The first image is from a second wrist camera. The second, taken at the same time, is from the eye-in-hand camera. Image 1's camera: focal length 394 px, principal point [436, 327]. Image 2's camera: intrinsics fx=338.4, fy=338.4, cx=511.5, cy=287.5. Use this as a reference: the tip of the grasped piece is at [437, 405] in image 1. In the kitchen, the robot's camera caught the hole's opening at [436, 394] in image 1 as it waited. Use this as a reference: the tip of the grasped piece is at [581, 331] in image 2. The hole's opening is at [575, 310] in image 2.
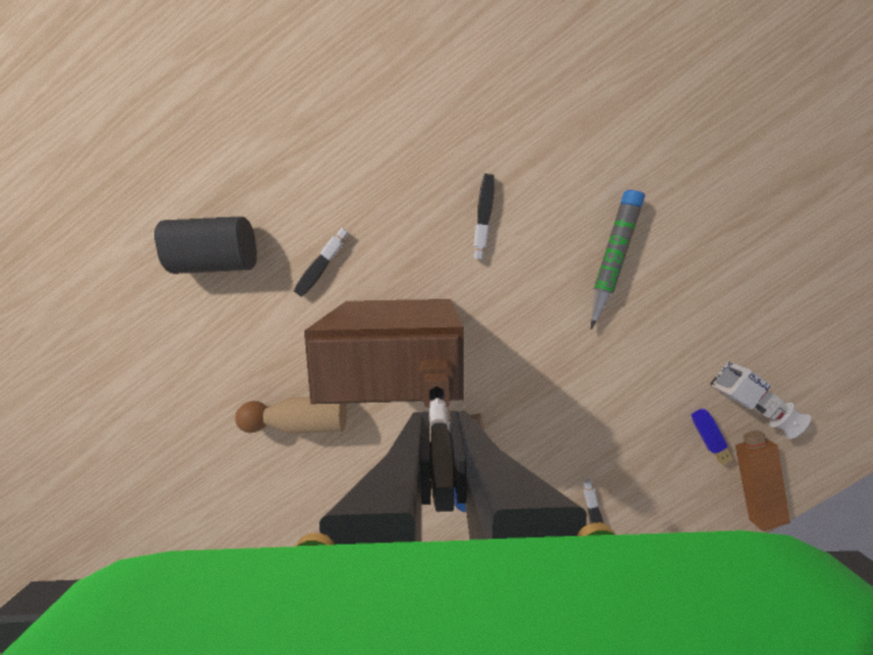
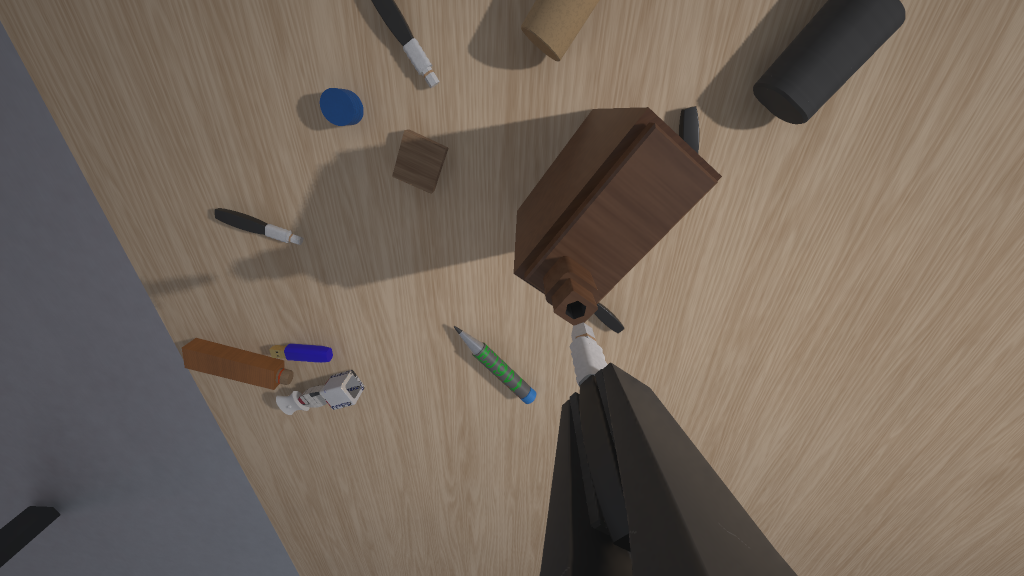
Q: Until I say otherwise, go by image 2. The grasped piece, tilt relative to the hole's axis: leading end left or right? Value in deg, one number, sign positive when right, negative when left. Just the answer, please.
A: 0.0
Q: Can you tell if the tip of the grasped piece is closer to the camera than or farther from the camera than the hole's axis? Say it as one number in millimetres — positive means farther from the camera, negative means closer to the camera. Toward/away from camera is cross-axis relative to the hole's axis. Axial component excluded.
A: 0
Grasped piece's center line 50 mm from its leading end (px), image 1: [444, 494]
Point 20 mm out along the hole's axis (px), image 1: [438, 416]
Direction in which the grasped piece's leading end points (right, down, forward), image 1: [-0.03, -0.21, 0.98]
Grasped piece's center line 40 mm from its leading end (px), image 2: [617, 465]
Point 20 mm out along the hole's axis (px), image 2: [586, 351]
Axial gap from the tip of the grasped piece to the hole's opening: 11 mm
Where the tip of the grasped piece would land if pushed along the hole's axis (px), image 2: [575, 310]
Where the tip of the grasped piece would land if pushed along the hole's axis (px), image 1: [436, 394]
